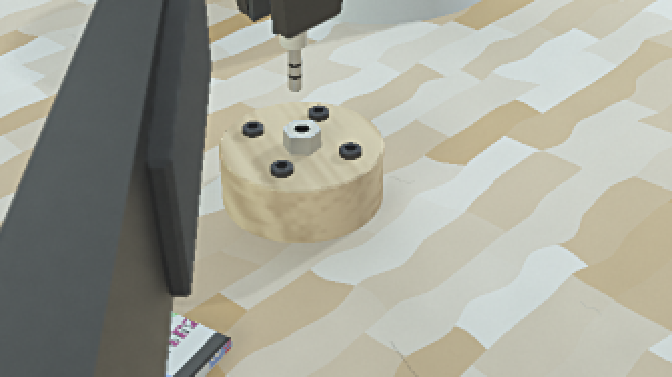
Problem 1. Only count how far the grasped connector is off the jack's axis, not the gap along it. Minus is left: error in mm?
-1 mm
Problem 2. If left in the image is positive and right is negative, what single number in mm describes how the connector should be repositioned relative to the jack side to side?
-1 mm
